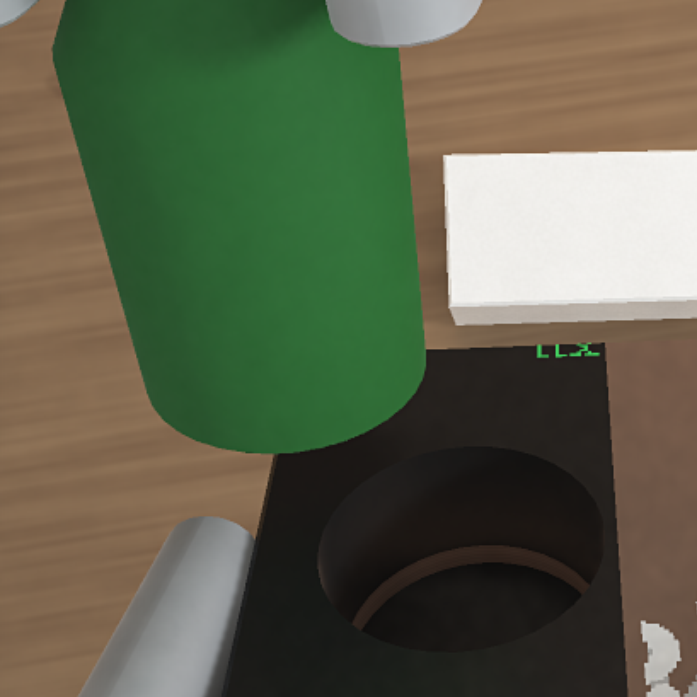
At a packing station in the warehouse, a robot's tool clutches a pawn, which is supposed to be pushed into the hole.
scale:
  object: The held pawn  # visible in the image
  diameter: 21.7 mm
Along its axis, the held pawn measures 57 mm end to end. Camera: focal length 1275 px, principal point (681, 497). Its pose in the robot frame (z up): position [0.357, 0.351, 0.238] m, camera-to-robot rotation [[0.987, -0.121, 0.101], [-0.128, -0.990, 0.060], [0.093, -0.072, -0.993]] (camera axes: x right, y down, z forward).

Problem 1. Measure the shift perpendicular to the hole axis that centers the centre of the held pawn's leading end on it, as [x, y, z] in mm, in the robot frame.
[12.1, -6.0, 4.9]

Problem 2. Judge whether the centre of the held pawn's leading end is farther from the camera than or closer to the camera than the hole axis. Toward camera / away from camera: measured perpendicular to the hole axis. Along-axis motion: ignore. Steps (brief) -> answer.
Leading end at (289, 368), hole at (462, 541)
Gap along the axis ≈ 13.8 mm
Pushed straight in, it lands at (321, 492)
Its miss has a component of 75.3 px farther from the camera
Scale that way ≈ 8.01 px/mm
Offset = 75.3 / 8.01 = 9.4 mm
Final answer: farther

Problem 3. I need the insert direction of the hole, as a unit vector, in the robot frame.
[-0.03, -0.67, -0.74]

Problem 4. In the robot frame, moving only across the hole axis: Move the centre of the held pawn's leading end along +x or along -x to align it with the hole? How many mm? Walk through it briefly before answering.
Move right ≈ 10.9 mm, along [0.99, 0.08, -0.12]
Move farther from the camera ≈ -9.4 mm, along [-0.14, 0.74, -0.66]
x: 10.9 × 0.99 + -9.4 × -0.14 = 12.1 mm
Final answer: 12.1 mm +x

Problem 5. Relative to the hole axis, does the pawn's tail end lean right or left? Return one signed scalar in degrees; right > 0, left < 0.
3
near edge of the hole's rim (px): (490, 647)
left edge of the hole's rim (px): (318, 570)
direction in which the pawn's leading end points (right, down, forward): [-0.07, 0.73, 0.68]
